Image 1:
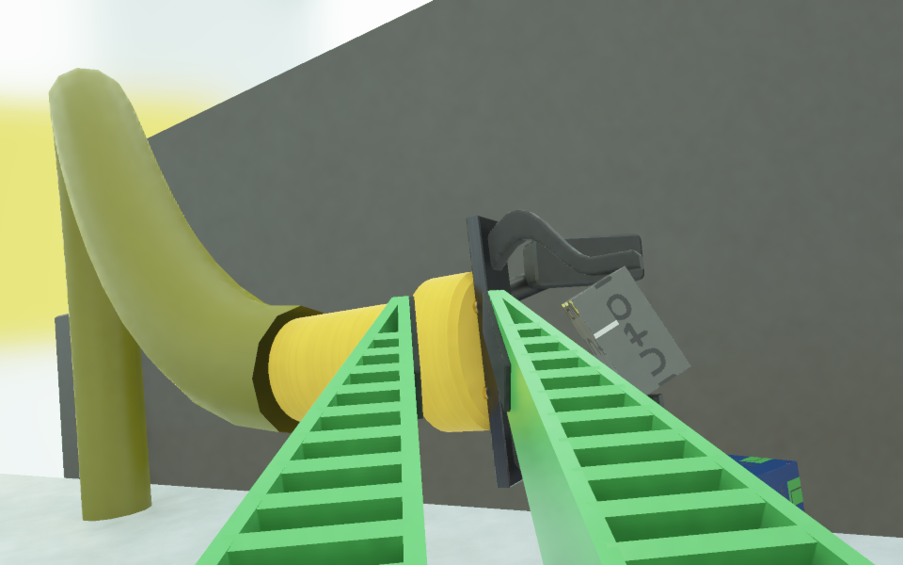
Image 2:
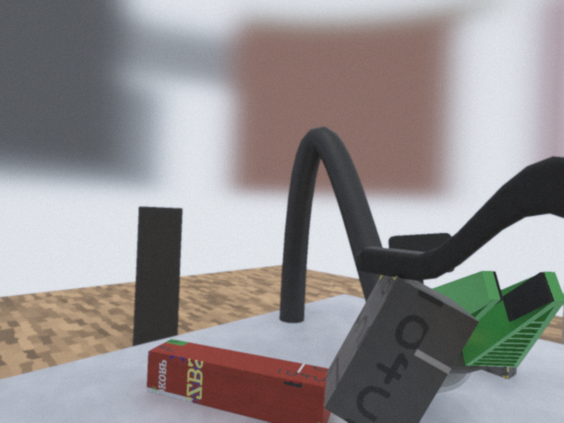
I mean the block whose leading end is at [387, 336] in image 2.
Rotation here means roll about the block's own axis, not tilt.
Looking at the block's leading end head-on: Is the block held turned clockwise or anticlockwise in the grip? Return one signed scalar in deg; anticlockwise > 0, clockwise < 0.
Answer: +26
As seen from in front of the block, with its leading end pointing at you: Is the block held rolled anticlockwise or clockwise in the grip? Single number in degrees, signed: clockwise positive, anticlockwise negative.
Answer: -26
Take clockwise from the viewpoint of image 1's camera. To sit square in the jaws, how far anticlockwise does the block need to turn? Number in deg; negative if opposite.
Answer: -26
